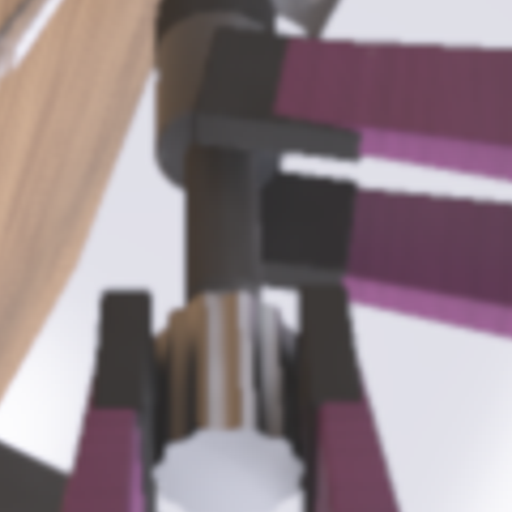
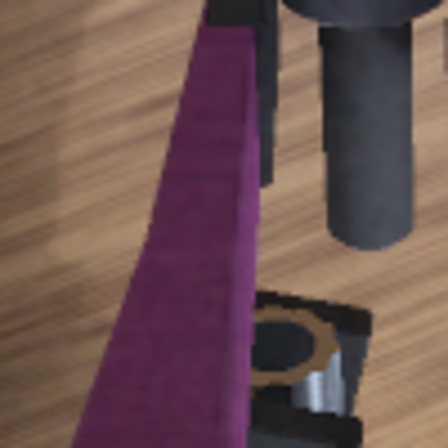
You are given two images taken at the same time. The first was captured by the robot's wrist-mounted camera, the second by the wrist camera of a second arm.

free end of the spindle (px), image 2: (370, 233)
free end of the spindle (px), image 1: (223, 311)
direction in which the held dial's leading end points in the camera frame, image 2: [-0.03, -0.89, -0.45]
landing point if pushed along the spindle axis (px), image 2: (266, 231)
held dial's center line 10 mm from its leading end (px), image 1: (227, 416)

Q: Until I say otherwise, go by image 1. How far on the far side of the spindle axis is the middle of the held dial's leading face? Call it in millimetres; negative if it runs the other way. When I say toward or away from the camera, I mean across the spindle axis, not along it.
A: -10.7

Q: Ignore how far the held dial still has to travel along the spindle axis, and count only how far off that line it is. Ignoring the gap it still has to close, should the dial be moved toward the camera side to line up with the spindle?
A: No
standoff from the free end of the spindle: 14.8 mm
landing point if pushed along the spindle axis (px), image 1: (222, 240)
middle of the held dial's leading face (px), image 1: (225, 341)
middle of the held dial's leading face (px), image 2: (274, 345)
